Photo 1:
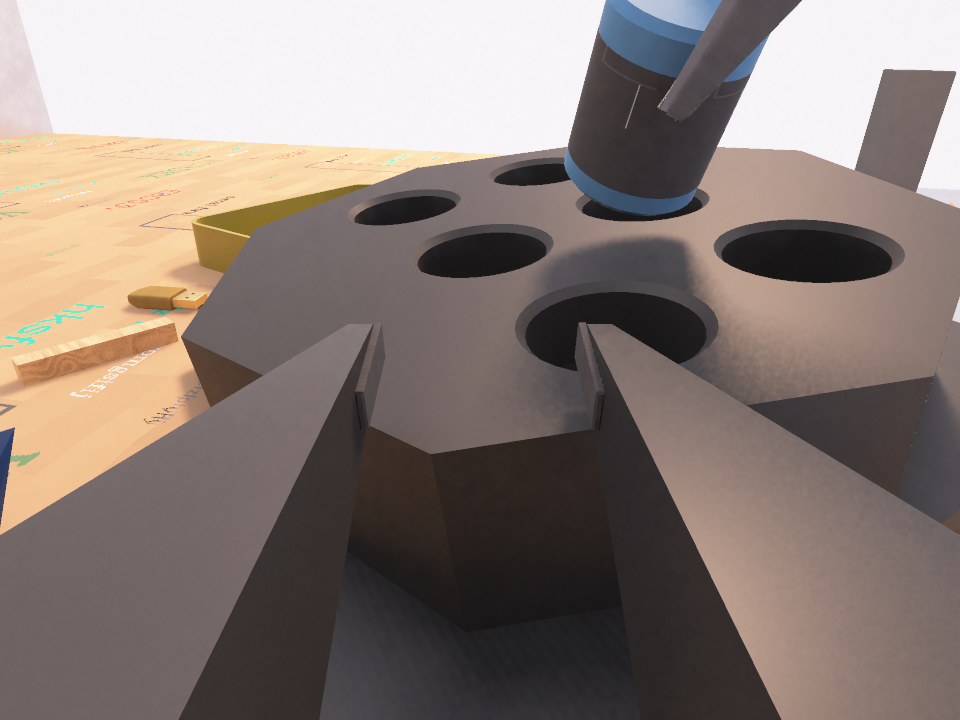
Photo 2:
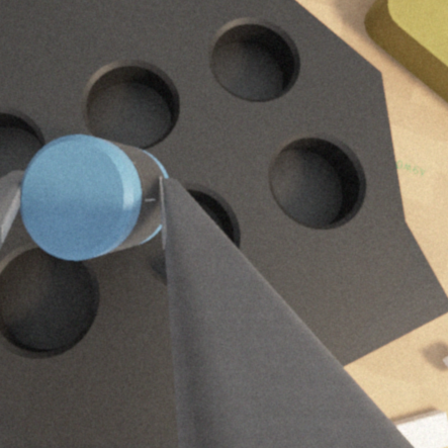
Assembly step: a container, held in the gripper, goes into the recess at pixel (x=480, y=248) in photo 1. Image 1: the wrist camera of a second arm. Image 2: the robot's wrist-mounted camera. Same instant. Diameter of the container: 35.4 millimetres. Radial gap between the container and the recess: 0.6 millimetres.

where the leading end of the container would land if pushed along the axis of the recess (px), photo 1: (626, 229)

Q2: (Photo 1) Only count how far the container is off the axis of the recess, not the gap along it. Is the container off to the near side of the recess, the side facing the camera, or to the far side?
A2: far

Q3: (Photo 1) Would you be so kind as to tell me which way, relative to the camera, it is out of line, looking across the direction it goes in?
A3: Away from the camera
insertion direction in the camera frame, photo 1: [0.11, 0.85, 0.51]
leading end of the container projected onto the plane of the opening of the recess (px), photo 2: (125, 203)
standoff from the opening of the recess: 14 mm
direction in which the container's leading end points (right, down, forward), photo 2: [0.27, 0.12, 0.96]
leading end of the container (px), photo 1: (627, 179)
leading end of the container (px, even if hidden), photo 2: (125, 196)
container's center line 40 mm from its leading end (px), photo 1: (684, 20)
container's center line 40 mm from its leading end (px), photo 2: (77, 196)

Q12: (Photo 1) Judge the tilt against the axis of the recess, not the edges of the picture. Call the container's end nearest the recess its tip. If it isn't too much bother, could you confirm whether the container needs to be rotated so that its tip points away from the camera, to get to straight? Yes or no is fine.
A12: No
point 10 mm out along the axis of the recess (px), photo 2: (131, 94)
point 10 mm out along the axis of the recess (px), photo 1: (476, 213)
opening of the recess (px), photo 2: (131, 104)

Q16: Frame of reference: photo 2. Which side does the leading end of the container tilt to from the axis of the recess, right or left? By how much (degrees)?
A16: right, 20°

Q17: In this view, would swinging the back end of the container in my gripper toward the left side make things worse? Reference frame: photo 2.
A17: Yes

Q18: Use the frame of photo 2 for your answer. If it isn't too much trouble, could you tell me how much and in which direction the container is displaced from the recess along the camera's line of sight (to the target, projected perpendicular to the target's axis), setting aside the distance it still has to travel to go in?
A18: 41 mm toward the camera
